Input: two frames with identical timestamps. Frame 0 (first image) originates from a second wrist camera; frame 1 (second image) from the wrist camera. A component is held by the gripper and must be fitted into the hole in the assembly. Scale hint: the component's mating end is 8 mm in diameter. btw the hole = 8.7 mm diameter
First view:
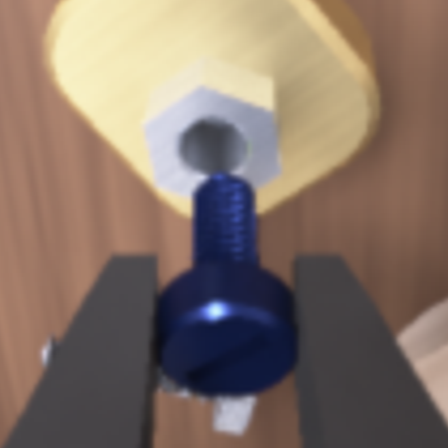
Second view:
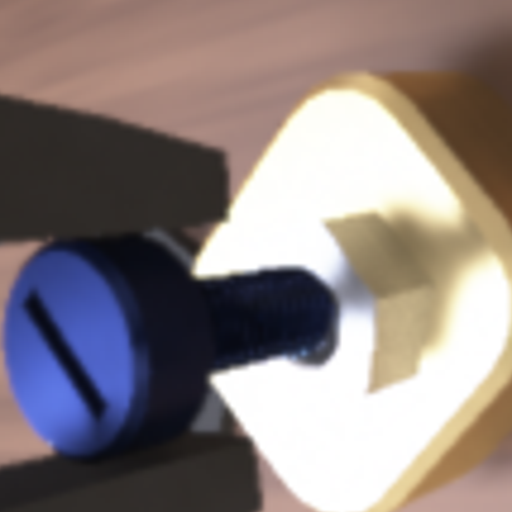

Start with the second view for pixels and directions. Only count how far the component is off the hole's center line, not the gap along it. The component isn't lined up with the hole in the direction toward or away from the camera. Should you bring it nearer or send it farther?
Farther
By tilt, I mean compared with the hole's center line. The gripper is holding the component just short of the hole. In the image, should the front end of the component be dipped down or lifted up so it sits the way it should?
up
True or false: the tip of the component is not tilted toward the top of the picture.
True
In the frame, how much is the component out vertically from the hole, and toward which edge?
1.0 mm, toward the top edge
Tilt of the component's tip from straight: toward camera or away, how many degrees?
Away, 6.9°
